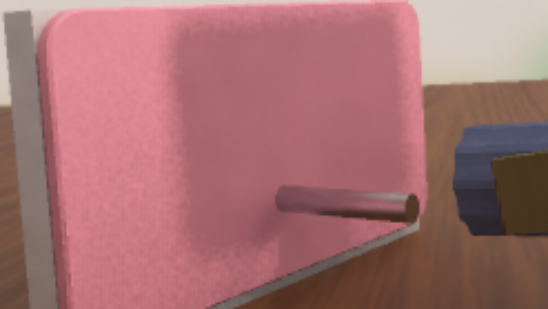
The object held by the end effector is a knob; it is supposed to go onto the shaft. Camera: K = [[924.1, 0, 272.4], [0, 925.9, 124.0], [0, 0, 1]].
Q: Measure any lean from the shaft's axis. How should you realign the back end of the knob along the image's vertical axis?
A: Tilt it down
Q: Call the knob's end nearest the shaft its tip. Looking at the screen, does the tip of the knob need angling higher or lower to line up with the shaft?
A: Higher
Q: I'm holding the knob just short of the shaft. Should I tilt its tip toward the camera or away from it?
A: Away from the camera.
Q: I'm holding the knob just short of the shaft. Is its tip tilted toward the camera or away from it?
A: Toward the camera.
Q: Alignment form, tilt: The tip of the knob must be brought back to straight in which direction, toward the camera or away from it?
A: The tip must be brought back 2.9° away from the camera.
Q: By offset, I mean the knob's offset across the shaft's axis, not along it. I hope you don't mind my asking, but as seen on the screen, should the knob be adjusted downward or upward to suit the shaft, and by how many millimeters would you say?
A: Downward, 6.3 mm
